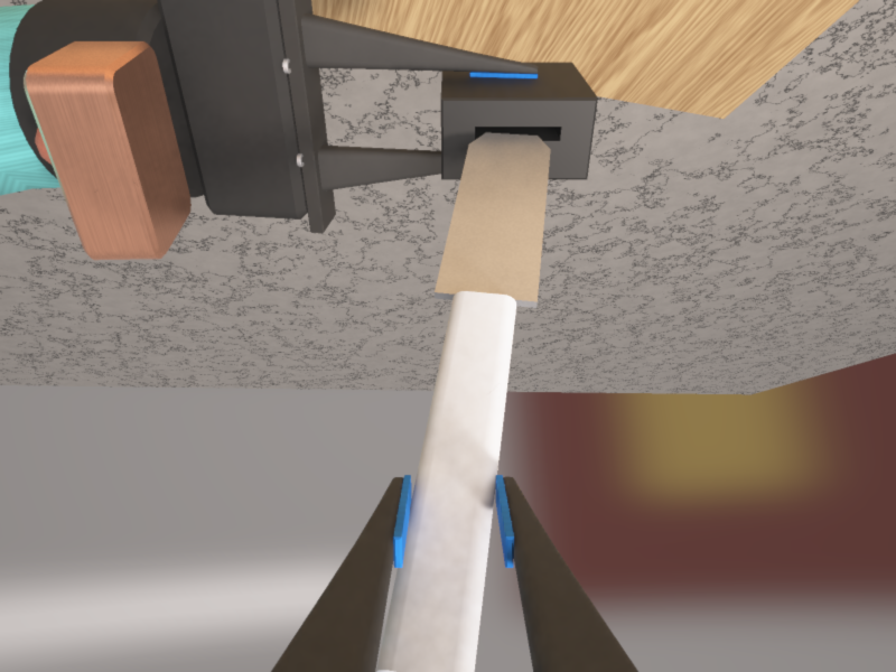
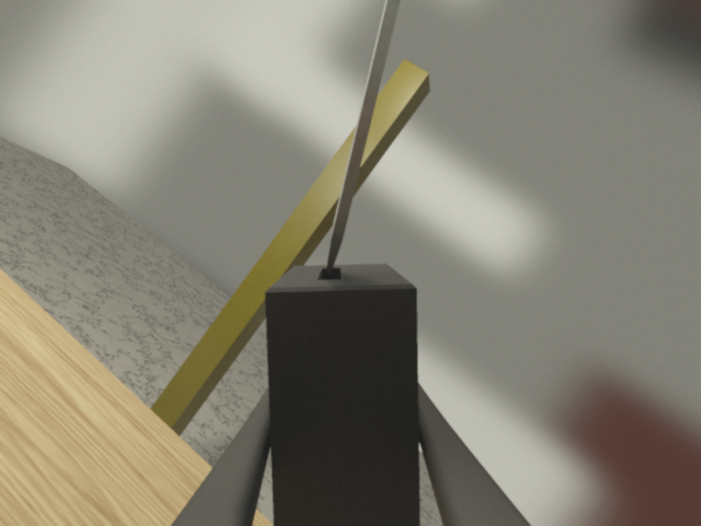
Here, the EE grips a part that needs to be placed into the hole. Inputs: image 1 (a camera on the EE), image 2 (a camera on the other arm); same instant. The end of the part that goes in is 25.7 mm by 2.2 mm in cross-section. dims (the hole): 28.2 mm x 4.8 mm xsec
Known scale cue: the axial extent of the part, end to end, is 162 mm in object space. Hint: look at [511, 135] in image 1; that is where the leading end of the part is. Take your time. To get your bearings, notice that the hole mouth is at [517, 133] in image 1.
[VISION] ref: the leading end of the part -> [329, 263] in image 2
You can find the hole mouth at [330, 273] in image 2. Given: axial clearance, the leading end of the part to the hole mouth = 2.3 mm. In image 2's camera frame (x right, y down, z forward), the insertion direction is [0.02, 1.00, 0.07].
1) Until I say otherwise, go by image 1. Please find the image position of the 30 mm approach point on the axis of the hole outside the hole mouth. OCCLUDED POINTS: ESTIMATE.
[527, 166]
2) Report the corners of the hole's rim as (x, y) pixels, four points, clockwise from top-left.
[475, 126], [561, 126], [560, 140], [474, 141]
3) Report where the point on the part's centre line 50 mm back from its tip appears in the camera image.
[495, 237]
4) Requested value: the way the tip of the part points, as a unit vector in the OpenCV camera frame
[0.15, -0.76, 0.63]
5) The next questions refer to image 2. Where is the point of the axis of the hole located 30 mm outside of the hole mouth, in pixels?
[326, 140]
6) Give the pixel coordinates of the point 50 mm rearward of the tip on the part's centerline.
[385, 29]
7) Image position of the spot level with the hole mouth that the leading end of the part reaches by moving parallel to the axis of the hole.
[329, 274]
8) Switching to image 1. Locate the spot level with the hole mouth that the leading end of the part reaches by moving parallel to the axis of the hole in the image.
[511, 133]
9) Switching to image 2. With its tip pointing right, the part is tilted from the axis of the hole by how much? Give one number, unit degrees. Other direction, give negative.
-15
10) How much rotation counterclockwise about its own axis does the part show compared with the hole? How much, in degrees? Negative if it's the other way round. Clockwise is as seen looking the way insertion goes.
0
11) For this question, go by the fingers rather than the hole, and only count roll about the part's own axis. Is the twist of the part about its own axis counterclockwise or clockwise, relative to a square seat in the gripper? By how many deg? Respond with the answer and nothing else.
counterclockwise, 1°
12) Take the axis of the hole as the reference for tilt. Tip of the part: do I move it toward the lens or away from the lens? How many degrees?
Toward the lens, 9°
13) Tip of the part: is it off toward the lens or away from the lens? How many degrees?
Away from the lens, 9°
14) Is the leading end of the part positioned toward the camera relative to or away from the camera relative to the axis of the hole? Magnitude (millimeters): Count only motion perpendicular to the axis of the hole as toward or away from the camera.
toward, 2.2 mm
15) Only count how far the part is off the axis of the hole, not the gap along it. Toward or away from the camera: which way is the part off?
Toward the camera
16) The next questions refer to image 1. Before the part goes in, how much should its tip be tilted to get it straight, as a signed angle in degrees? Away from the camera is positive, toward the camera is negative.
+12°
